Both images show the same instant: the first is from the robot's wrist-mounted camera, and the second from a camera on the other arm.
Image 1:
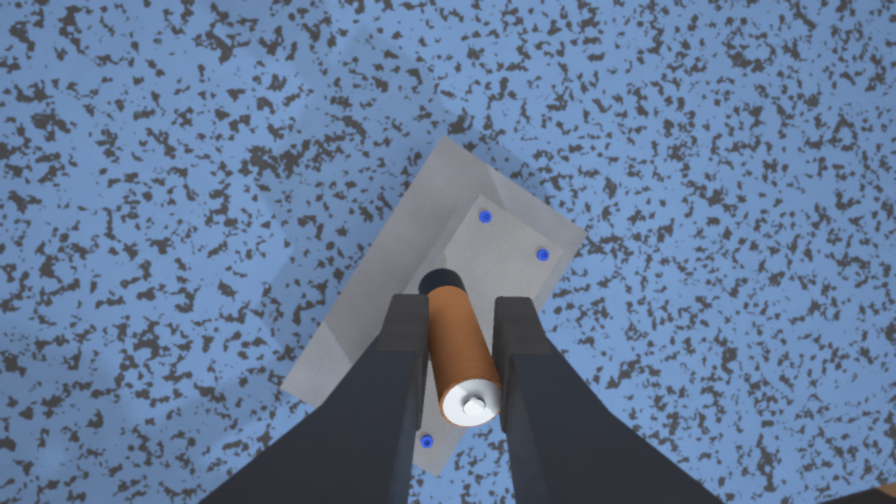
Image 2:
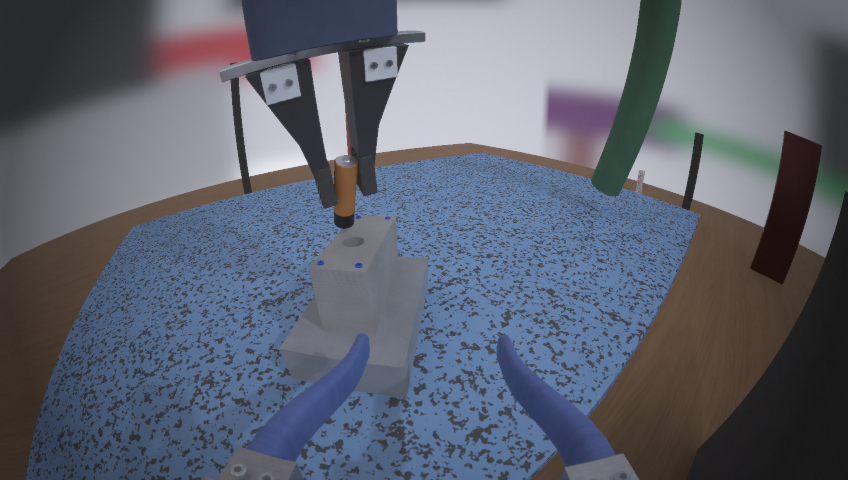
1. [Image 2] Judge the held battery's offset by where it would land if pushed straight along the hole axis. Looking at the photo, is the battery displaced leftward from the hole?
Yes
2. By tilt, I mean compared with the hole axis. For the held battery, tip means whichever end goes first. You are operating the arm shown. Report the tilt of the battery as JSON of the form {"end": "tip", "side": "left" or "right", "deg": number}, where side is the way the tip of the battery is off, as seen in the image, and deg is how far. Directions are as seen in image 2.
{"end": "tip", "side": "left", "deg": 6}
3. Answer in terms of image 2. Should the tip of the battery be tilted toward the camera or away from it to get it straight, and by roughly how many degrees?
Toward the camera, 22°
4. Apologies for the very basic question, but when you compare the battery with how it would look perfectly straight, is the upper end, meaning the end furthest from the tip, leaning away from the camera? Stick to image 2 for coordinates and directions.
No
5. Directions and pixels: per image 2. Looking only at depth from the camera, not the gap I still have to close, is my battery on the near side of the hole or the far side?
It's on the far side.
